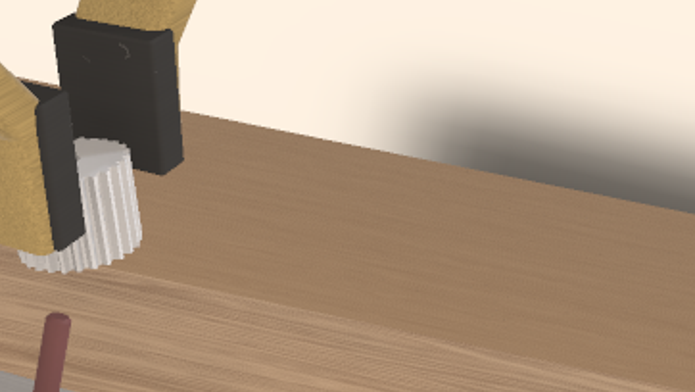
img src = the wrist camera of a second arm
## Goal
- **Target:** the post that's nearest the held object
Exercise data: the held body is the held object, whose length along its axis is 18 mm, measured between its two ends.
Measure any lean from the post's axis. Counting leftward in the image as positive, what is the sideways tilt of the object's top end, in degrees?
18°

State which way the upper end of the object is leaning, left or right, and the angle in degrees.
Left, 18 degrees

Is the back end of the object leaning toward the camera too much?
Yes

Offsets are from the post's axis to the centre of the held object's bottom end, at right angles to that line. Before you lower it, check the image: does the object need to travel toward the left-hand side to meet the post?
Yes

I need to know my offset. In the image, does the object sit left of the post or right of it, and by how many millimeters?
Right of it, 1.8 mm

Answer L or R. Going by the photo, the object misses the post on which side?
R
